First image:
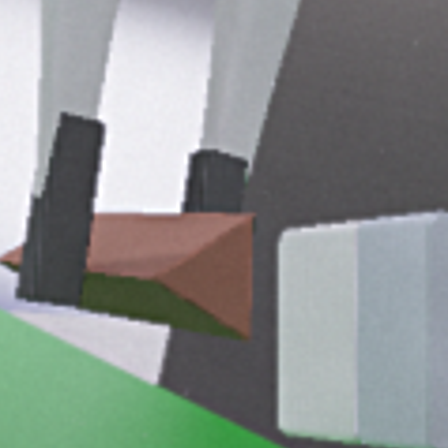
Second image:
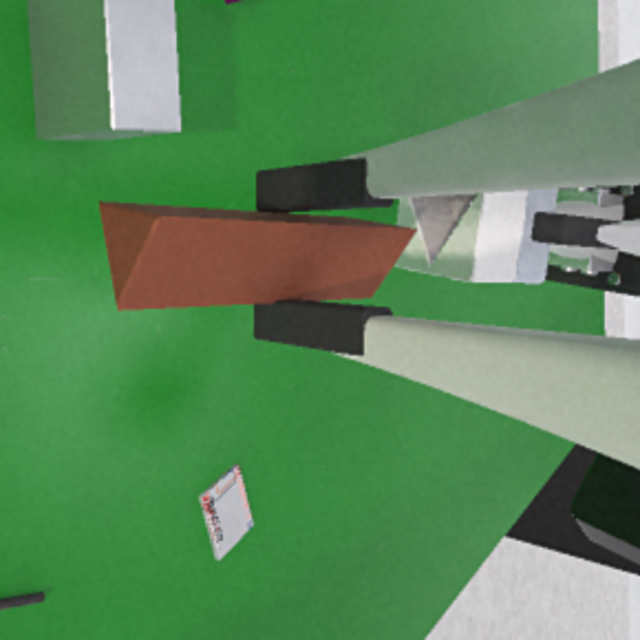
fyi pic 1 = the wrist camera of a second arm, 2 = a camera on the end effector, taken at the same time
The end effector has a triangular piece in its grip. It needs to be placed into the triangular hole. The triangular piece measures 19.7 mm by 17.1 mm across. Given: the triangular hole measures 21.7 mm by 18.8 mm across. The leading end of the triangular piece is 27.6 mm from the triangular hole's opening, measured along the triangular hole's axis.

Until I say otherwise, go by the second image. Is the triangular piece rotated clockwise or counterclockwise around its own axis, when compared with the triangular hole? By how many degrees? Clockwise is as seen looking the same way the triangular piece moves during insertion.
2° clockwise
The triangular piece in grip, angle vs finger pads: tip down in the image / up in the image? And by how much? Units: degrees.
0°
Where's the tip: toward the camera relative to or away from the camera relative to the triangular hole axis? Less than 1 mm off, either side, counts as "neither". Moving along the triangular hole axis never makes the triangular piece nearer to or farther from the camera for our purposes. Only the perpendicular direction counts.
Toward
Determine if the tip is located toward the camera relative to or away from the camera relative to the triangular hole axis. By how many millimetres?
7.6 mm toward
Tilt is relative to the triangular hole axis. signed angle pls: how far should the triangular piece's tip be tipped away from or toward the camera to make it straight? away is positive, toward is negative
-5°
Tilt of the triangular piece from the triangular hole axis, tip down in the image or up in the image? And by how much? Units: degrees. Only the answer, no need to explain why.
1° up
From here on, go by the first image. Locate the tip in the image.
(220, 278)
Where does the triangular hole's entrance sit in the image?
(373, 332)
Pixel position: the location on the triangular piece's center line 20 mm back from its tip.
(159, 272)
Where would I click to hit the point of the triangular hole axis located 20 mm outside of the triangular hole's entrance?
(295, 332)
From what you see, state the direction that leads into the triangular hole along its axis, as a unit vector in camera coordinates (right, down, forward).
[0.62, -0.02, -0.79]
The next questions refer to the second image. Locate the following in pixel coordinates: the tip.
(379, 248)
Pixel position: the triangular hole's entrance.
(436, 215)
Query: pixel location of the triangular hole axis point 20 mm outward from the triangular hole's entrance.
(381, 209)
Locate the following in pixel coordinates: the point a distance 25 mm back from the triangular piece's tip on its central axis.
(301, 246)
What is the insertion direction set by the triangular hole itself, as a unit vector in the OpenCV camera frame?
[0.81, 0.05, 0.58]
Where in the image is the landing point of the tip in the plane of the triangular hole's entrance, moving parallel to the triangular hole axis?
(457, 252)
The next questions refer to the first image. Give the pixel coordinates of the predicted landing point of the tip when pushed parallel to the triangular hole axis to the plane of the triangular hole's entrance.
(321, 271)
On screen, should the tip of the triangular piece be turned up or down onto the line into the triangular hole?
up
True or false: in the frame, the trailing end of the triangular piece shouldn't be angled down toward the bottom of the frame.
False
